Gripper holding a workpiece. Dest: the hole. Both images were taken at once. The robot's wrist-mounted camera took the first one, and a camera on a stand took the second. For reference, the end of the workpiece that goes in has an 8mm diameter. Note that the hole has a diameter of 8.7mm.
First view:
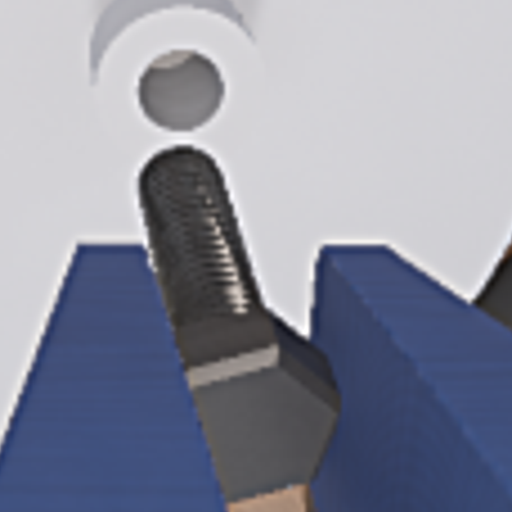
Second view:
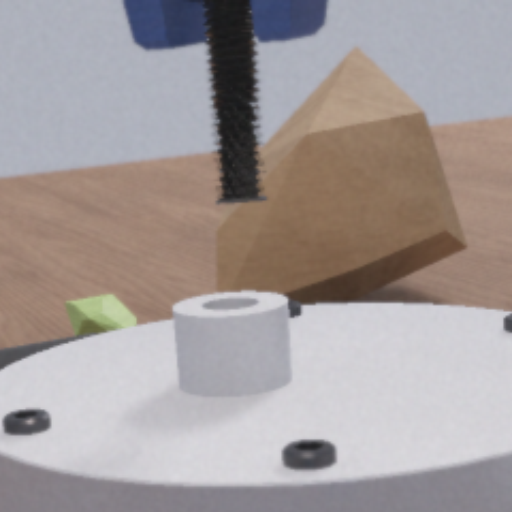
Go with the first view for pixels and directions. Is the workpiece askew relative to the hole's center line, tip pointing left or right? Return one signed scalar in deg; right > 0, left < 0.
-0.1
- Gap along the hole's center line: 14.3 mm
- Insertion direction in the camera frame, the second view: [0.08, 0.94, 0.34]
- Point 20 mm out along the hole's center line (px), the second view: [220, 167]
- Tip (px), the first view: [178, 181]
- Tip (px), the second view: [241, 202]
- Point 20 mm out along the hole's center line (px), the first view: [205, 167]
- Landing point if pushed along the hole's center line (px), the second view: [247, 298]
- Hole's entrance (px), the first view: [180, 91]
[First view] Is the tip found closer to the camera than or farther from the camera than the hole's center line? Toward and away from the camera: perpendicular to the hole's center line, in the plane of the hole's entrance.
Farther
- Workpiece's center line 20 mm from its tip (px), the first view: [214, 311]
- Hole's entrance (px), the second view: [230, 303]
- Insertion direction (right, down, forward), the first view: [-0.01, -0.33, 0.94]
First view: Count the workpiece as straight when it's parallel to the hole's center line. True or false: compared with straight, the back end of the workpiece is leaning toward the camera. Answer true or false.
false
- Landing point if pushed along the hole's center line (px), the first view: [164, 125]
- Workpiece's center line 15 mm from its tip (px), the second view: [234, 97]
